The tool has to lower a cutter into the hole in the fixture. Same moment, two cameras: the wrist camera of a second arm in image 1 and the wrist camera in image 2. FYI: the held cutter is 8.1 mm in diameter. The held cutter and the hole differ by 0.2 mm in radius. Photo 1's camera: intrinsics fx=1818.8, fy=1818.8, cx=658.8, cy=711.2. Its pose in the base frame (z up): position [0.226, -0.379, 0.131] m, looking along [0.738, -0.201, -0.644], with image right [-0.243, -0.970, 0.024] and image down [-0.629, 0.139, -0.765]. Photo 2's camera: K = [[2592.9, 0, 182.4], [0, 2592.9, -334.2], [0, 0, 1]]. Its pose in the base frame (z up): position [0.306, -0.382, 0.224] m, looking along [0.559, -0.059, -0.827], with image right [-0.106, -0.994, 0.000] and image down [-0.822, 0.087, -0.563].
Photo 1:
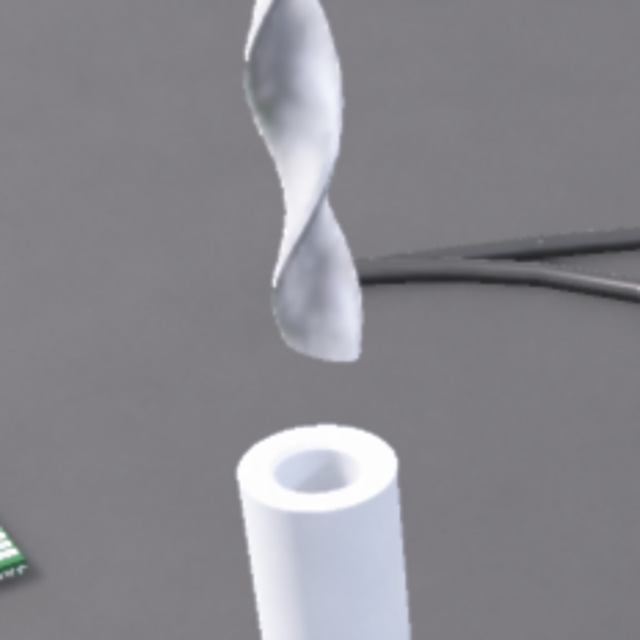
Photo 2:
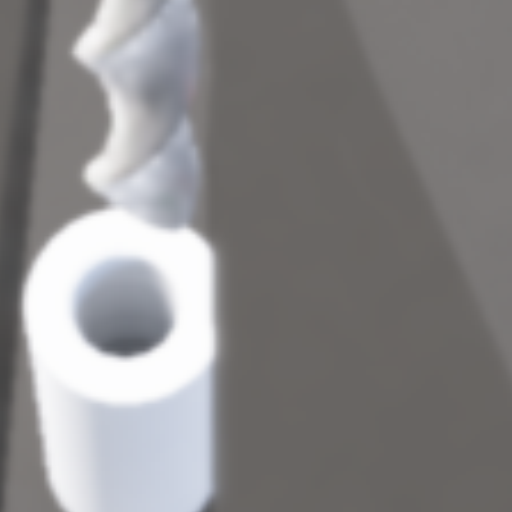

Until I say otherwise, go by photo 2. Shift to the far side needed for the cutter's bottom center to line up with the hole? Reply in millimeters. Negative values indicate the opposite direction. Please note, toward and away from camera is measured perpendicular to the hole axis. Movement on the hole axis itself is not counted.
-4.0

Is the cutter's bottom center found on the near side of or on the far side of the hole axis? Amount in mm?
Far side, 4.0 mm

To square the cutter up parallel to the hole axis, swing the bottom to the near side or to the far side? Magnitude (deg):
0.0°
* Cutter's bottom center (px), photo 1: (321, 347)
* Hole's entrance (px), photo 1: (317, 467)
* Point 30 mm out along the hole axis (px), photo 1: (283, 164)
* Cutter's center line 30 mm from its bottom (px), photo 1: (286, 22)
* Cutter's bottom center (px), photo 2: (142, 198)
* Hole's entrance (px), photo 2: (126, 303)
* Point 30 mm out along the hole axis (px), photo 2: (117, 139)
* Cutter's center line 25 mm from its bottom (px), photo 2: (137, 46)
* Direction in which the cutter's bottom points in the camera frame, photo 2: [0.00, 0.56, 0.83]
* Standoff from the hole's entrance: 10.4 mm
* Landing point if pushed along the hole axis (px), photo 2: (144, 252)
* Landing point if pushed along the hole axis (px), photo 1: (331, 443)
